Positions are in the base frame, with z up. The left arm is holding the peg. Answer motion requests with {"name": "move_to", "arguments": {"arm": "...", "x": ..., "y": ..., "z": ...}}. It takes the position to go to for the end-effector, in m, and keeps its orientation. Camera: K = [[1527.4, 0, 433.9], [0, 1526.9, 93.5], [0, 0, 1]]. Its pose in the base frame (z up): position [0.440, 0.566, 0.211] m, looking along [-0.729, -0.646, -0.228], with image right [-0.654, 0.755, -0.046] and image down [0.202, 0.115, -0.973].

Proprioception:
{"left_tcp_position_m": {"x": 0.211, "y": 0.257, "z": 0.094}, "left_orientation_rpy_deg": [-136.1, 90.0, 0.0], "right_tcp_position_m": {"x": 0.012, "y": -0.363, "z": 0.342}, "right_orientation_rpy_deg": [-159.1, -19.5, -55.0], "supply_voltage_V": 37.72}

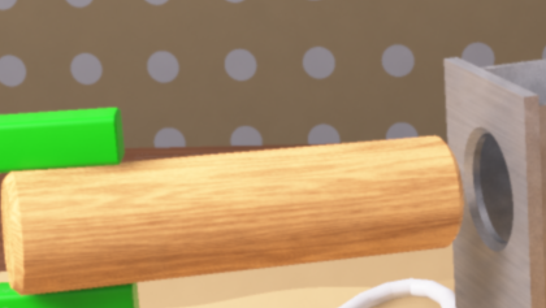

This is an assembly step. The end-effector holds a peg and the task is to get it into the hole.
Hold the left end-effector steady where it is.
{"name": "move_to", "arguments": {"arm": "left", "x": 0.211, "y": 0.257, "z": 0.094}}
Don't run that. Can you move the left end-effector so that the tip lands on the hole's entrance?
{"name": "move_to", "arguments": {"arm": "left", "x": 0.199, "y": 0.263, "z": 0.092}}
